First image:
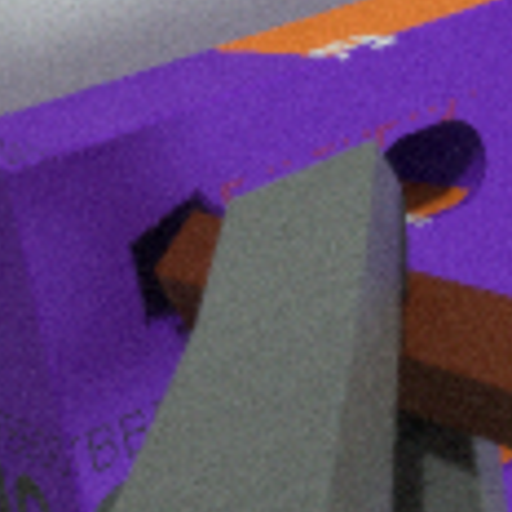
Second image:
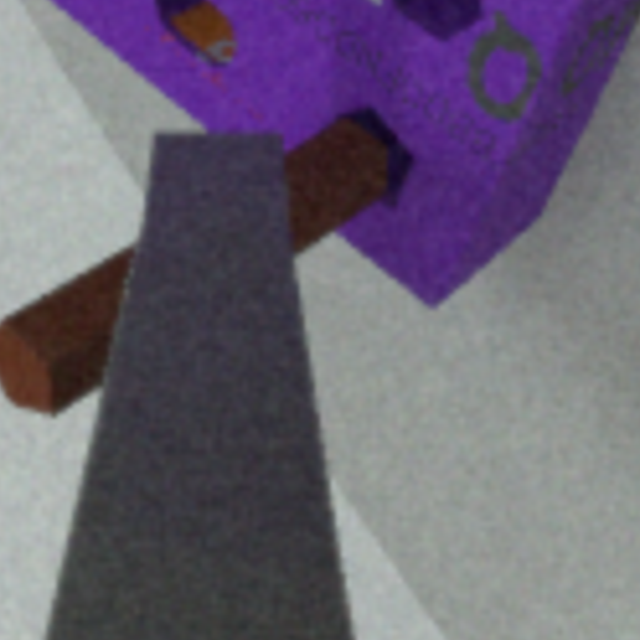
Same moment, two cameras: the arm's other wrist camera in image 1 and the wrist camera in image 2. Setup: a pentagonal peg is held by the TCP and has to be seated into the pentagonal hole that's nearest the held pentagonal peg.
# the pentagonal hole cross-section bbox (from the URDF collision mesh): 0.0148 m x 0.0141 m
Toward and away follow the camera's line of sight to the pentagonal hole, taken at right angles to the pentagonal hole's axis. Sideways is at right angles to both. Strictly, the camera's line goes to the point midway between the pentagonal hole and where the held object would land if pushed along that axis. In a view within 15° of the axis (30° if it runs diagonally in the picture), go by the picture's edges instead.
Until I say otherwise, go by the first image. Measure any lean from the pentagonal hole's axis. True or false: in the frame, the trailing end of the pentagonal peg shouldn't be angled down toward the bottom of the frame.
True
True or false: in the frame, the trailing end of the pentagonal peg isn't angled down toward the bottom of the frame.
False
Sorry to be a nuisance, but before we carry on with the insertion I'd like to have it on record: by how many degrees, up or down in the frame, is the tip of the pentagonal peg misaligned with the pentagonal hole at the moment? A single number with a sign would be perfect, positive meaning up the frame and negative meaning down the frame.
+2°
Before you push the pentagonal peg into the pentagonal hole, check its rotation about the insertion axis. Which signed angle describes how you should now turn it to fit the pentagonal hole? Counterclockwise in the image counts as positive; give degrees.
-19°
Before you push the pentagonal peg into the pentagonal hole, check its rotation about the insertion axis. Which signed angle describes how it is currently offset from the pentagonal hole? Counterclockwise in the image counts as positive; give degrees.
+19°
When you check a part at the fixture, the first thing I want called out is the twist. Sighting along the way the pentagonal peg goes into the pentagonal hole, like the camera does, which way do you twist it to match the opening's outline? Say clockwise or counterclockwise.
clockwise
